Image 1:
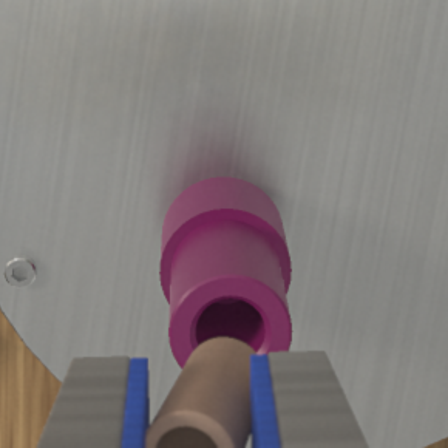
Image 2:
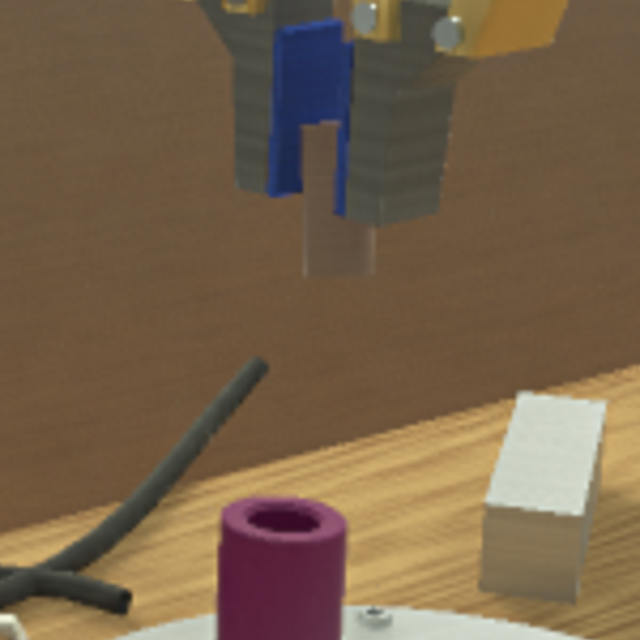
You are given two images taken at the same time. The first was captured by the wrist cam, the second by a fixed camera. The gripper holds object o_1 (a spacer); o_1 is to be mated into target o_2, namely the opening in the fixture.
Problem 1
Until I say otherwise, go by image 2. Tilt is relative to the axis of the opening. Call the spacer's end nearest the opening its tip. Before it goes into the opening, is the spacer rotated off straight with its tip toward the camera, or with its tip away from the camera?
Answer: It's rotated with its tip toward the camera.

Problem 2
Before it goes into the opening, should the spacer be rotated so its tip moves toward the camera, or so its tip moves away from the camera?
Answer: It should be rotated so its tip moves away from the camera.

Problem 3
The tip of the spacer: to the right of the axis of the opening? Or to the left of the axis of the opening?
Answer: Right

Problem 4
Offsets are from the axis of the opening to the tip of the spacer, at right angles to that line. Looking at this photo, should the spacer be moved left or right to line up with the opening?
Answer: It should be moved left.

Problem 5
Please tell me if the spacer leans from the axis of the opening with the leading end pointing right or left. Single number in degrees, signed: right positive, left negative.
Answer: 4

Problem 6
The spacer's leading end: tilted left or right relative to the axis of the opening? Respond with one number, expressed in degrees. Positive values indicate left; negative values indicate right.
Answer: -4

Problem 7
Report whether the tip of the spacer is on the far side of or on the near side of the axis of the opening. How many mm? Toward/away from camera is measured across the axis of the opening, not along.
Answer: 9.7 mm to the far side

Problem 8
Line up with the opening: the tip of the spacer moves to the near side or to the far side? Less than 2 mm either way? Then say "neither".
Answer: Near side
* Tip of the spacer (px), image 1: [225, 378]
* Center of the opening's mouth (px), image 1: [230, 334]
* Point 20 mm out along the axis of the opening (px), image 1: [235, 399]
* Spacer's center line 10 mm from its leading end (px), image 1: [210, 410]
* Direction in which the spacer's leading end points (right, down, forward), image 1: [0.18, -0.03, 0.98]
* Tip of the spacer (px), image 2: [338, 275]
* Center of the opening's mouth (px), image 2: [283, 517]
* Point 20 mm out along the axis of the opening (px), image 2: [290, 392]
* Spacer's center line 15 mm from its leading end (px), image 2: [336, 177]
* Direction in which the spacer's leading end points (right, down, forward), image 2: [0.02, 1.00, 0.00]
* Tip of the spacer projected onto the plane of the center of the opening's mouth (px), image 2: [326, 497]
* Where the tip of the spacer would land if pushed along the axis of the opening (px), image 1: [218, 264]

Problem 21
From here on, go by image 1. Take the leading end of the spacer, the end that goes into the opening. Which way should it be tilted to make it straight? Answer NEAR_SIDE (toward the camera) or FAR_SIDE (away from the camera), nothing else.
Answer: NEAR_SIDE

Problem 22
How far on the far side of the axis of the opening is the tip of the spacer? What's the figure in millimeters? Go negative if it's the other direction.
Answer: -11.6

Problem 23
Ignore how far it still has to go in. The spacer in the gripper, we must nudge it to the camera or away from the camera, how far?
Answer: Away from the camera, 11.6 mm.

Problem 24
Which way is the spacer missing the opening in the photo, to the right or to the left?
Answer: It's missing it to the left.
